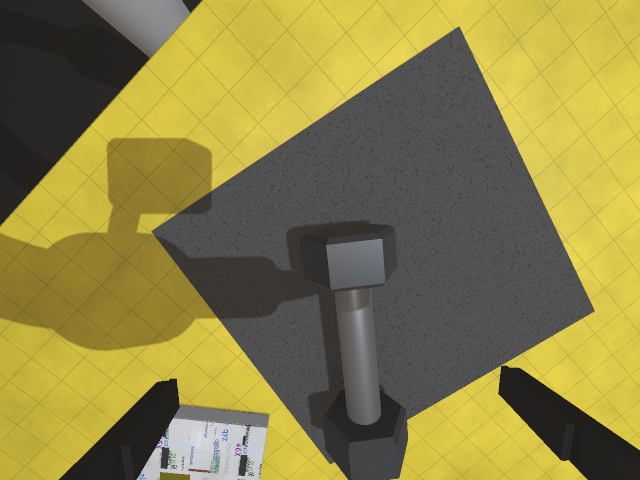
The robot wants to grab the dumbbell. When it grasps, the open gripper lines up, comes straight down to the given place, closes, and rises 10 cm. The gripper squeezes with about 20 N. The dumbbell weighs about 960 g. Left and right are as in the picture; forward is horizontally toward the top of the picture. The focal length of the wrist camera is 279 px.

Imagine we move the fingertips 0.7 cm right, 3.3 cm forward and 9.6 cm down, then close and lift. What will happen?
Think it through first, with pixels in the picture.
Open fingertips: (253, 239) and (415, 236)
Their height above the table: 2.2 cm
Way in: clear.
The fingers overlap it by 3.1 cm from their tips.
Width at the pads: 6.1 cm
Once gripped, the pads press on it about 5° from head-on.
Weight: about 960 g
Center of mass: (357, 347), 7.6 cm horizontally from the middle of where it's gripped
That's more twist than the pads can resist.
Answer: It swings in the fingers, since they grip too far from its center of mass.

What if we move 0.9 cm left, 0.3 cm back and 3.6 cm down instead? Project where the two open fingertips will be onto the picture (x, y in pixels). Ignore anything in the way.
(195, 342) and (427, 334)

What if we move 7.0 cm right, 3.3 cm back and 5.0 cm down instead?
(362, 377) and (555, 369)

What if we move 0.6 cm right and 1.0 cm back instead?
(200, 419) and (512, 405)

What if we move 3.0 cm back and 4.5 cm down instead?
(225, 382) and (433, 374)
